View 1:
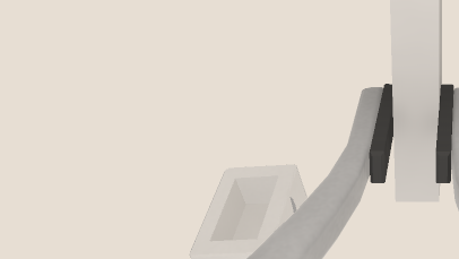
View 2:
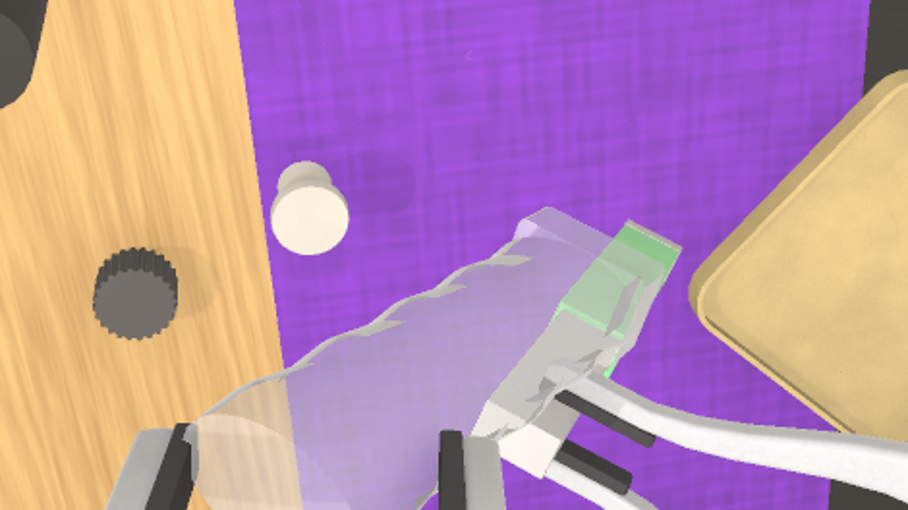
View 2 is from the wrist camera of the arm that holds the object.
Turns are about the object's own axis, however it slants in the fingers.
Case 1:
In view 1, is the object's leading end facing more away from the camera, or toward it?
Toward

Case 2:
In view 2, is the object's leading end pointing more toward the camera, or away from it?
Away

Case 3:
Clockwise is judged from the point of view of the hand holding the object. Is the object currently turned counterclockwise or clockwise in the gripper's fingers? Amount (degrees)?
Clockwise, 17°

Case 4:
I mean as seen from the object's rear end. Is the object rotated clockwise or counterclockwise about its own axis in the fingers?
Clockwise

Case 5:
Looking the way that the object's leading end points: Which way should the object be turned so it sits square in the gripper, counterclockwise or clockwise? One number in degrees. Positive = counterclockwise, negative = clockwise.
17
